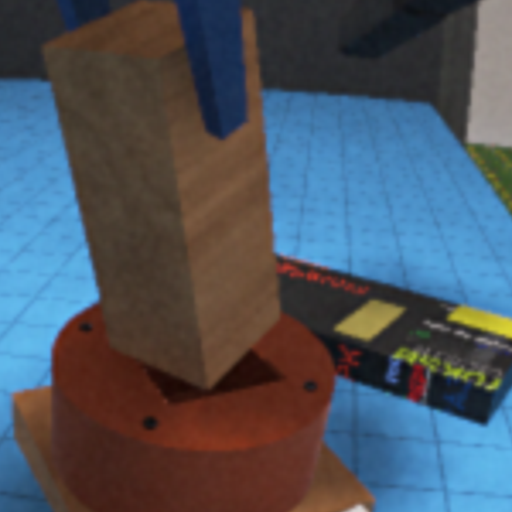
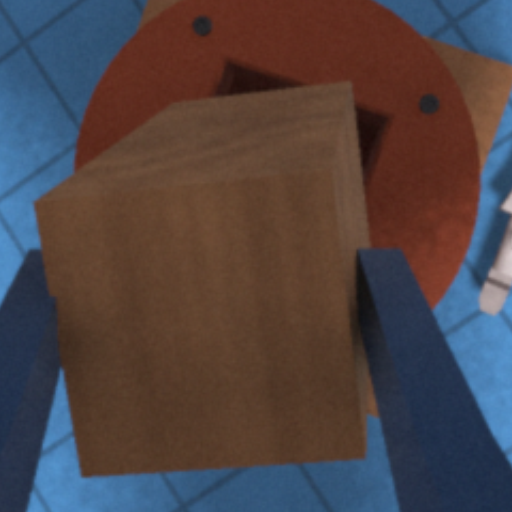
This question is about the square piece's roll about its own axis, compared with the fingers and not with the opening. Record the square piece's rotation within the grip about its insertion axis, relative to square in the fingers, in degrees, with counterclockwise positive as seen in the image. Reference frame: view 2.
+8°

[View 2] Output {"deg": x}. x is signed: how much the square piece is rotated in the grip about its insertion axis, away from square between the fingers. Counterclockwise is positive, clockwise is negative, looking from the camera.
{"deg": 8}

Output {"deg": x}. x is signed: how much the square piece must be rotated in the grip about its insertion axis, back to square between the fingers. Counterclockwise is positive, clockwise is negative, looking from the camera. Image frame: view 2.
{"deg": -8}

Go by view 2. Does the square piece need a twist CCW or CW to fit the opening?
It needs a 26° twist CW.

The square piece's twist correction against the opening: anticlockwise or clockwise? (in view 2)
The twist correction is clockwise.

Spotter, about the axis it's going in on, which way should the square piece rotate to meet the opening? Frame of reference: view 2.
Clockwise

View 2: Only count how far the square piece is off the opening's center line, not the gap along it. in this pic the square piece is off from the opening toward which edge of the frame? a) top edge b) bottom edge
b

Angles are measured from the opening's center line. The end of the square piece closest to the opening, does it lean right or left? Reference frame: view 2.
It leans right.

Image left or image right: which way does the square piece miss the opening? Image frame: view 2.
Image left

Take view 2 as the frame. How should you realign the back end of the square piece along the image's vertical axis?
Tilt it up
